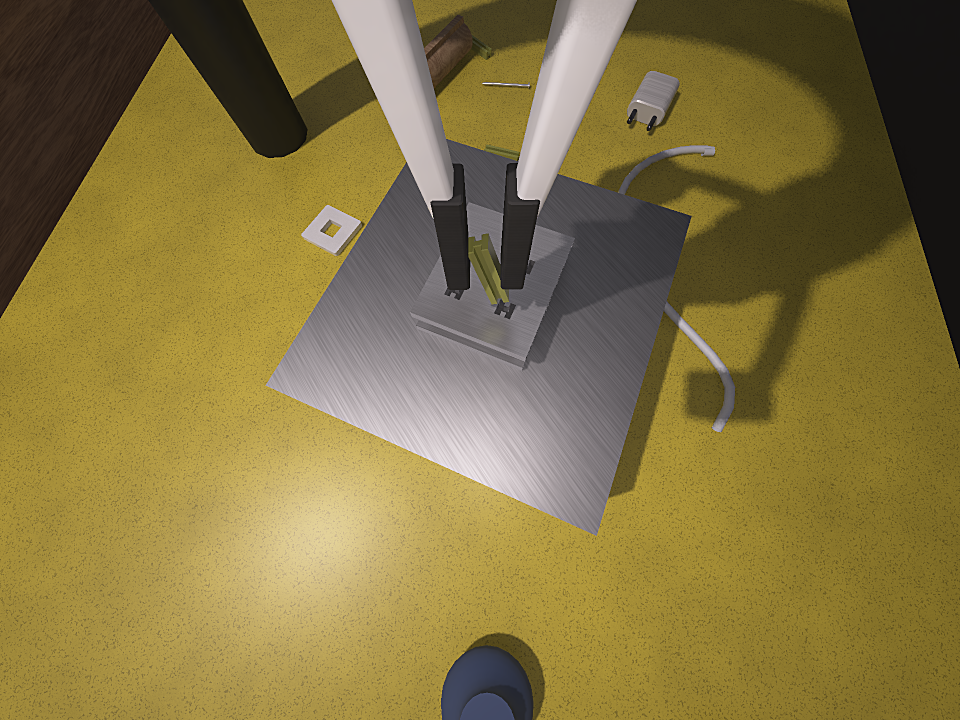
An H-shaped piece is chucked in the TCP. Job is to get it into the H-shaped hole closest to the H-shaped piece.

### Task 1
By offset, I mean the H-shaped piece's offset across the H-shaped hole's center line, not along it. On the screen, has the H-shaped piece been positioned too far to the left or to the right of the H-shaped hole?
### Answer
It has been positioned too far to the left.
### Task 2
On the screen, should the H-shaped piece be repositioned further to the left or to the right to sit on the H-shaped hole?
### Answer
It should be repositioned further to the right.
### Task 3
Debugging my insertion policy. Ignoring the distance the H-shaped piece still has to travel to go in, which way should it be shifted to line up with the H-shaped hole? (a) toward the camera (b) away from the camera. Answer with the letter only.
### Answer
b
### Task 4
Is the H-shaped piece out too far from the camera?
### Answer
No
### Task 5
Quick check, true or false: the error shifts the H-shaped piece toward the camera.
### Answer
True
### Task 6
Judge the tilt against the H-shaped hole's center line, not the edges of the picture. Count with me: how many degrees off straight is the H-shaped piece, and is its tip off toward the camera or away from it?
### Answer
5 degrees, toward the camera.
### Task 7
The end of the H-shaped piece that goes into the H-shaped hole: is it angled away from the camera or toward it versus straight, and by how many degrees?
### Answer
Toward the camera, 5°
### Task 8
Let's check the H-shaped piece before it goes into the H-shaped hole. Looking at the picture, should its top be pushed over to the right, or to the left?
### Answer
Right
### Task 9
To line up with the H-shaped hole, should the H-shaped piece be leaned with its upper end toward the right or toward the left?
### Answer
Its upper end should be leaned toward the right.
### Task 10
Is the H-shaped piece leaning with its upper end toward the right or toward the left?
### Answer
Its upper end is leaning toward the left.
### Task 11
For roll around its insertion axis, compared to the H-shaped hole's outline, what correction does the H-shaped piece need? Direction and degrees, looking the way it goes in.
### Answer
Clockwise 23°
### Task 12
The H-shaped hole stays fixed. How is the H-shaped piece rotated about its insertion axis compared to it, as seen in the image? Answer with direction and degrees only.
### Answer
counterclockwise 23 degrees
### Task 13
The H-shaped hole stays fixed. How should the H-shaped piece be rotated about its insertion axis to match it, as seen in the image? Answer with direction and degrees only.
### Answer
clockwise 23 degrees
